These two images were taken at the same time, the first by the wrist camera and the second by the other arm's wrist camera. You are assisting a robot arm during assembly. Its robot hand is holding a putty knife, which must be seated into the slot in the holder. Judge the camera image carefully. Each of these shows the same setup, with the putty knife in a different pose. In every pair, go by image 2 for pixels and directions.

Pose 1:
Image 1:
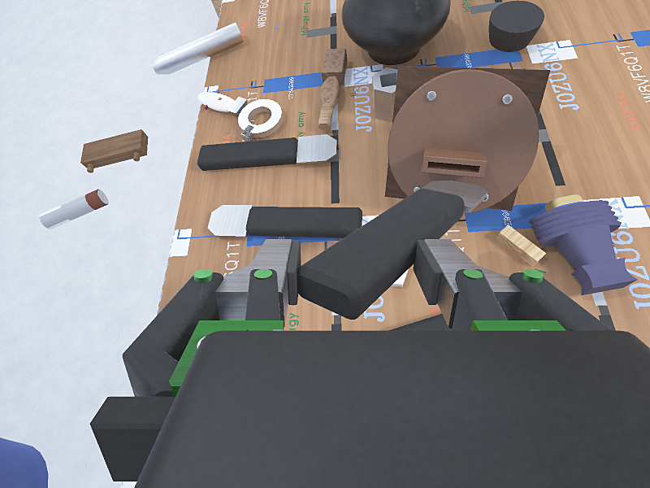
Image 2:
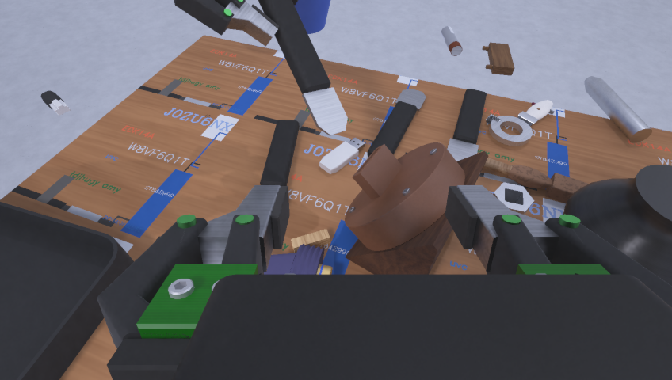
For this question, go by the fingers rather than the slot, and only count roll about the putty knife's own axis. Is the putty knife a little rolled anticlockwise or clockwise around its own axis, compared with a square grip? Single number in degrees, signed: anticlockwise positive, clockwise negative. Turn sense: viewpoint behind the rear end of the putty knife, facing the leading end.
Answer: 1
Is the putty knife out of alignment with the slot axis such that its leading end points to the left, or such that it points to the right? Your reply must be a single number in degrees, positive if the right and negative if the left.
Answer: -15
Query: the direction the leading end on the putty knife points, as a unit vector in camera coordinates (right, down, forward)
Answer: [0.42, 0.91, -0.03]

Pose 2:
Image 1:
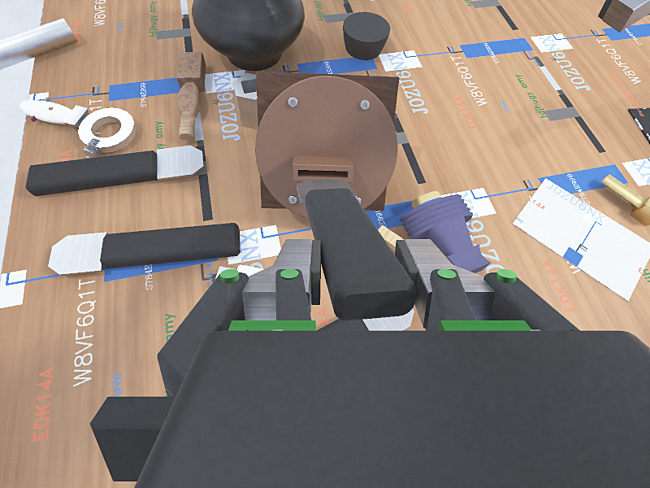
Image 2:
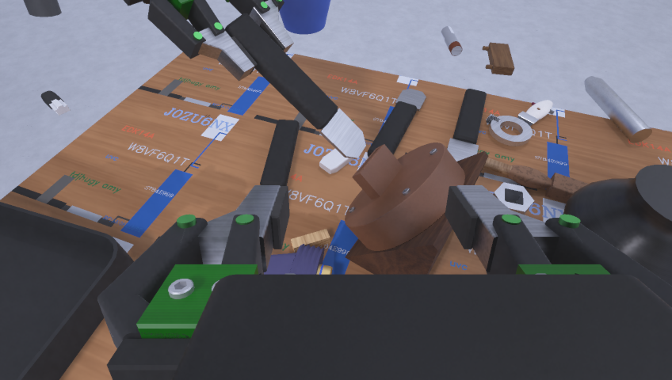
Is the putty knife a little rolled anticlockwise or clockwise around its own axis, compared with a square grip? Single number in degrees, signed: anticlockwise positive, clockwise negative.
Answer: 0
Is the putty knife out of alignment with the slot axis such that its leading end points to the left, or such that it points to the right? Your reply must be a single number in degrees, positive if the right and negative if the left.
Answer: 5
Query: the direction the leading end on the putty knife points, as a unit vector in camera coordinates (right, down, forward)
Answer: [0.70, 0.66, 0.27]

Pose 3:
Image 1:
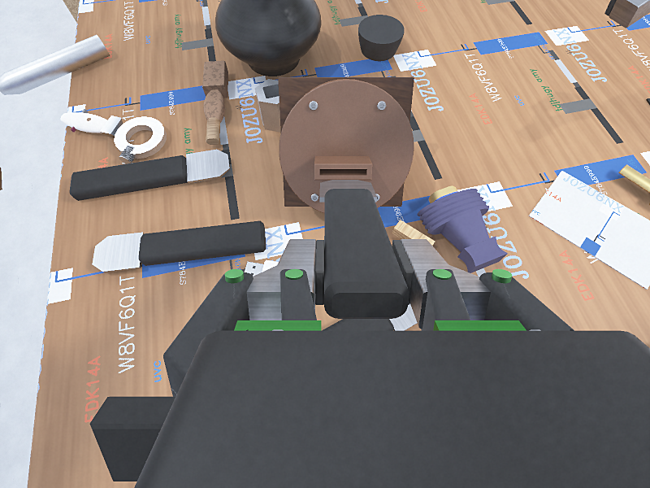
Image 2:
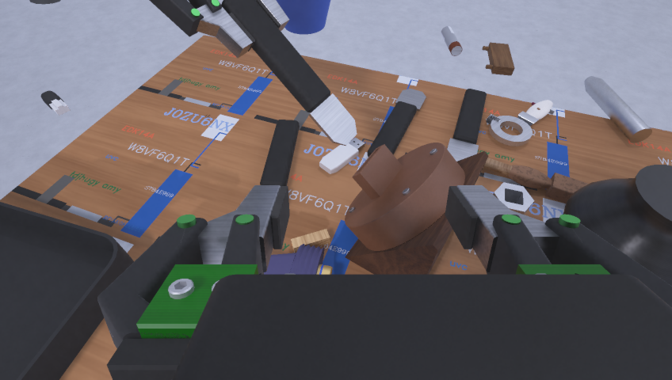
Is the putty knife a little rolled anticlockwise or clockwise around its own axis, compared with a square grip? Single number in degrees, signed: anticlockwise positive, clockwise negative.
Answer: 0
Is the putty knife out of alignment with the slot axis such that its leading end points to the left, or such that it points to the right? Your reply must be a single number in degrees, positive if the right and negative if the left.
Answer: 0
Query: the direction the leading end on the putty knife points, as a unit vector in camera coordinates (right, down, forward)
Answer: [0.65, 0.73, 0.21]

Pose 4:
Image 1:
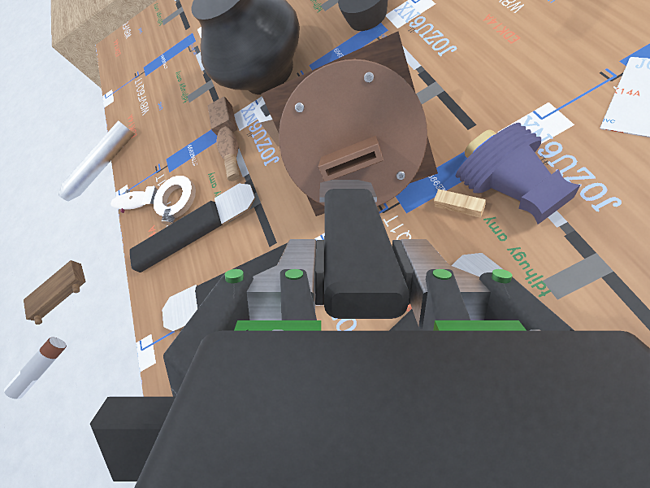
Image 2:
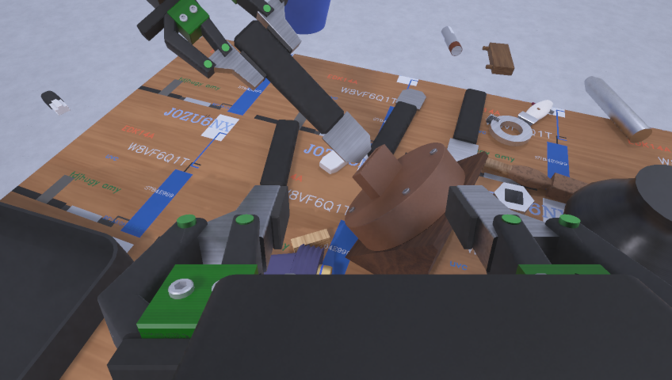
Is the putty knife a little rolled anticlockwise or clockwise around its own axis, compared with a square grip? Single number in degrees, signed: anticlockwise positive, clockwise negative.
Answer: 0
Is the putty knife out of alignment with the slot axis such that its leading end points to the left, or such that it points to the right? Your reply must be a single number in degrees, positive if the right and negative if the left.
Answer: 4
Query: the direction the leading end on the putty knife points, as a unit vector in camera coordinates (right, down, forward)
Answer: [0.69, 0.67, 0.25]
